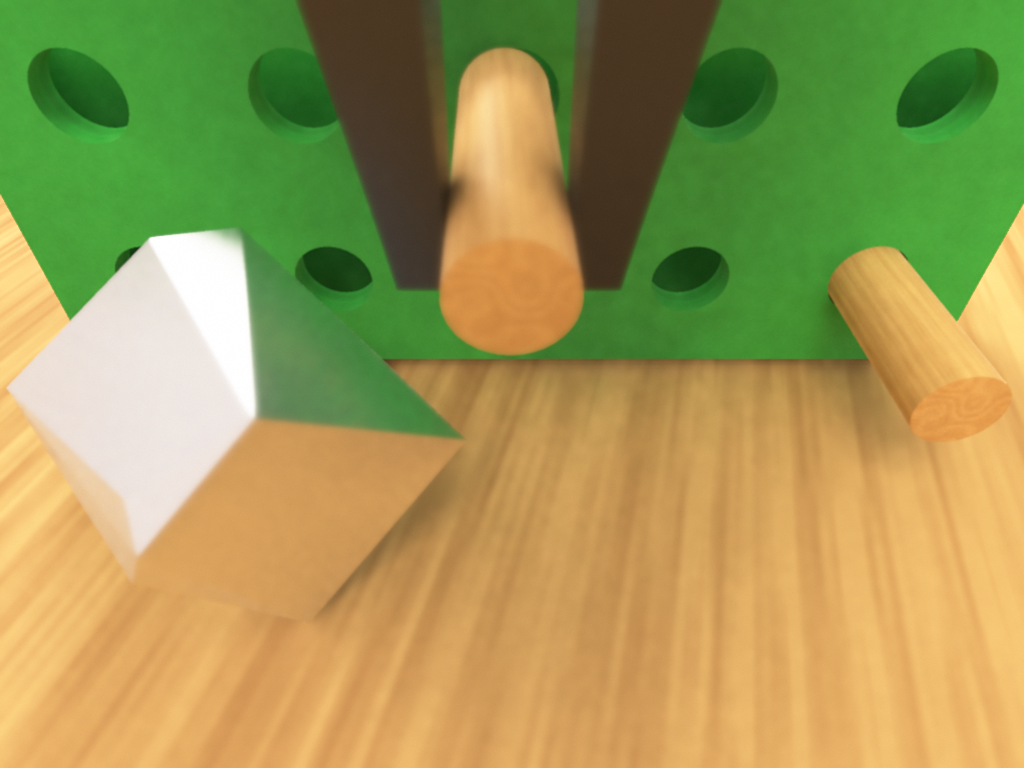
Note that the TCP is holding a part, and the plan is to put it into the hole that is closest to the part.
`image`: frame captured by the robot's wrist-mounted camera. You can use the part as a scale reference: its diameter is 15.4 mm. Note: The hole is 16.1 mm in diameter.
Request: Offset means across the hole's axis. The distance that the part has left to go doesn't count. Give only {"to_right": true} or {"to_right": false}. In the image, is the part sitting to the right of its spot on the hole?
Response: {"to_right": false}
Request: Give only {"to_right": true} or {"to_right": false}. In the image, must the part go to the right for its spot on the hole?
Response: {"to_right": true}
